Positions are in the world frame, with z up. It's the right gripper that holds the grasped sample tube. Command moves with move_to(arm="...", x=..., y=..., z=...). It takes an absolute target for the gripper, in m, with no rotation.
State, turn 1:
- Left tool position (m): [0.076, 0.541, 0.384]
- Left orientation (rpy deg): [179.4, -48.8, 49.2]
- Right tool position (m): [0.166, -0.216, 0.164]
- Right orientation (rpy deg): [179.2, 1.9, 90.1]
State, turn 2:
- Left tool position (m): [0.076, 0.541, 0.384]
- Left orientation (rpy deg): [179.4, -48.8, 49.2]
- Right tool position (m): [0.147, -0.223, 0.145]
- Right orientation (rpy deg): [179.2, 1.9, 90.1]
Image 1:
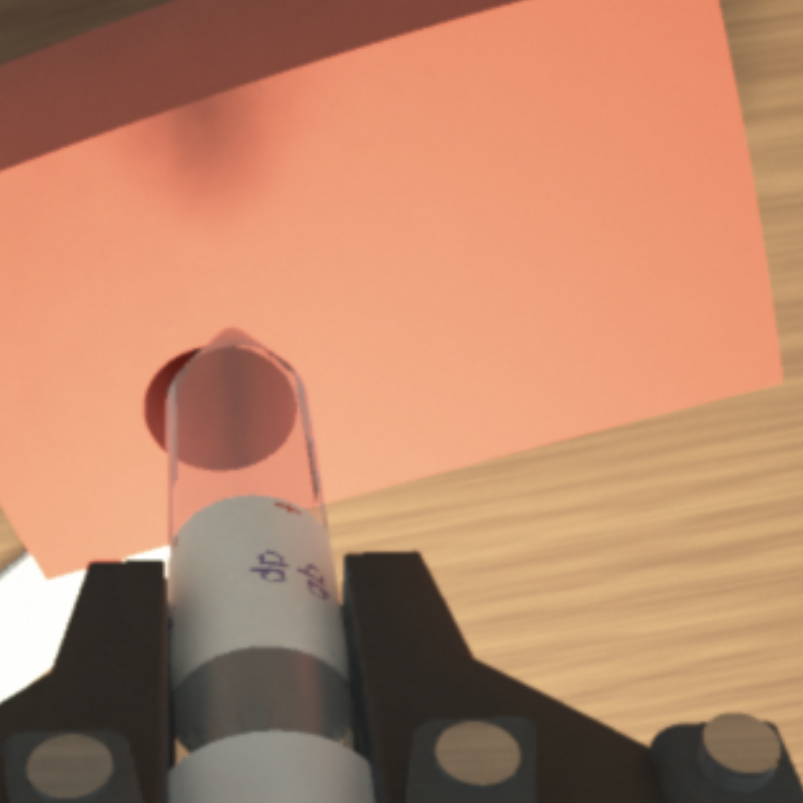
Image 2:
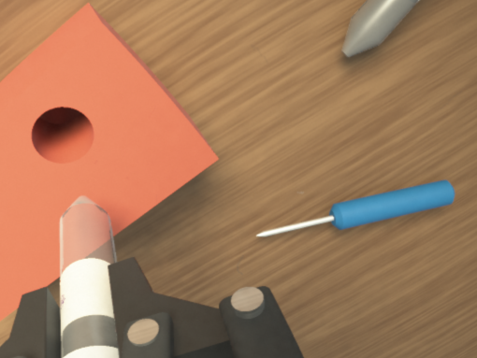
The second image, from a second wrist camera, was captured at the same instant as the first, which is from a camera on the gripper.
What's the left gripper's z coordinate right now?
0.384 m
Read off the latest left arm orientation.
[179.4, -48.8, 49.2]
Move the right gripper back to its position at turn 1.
move_to(arm="right", x=0.166, y=-0.216, z=0.164)
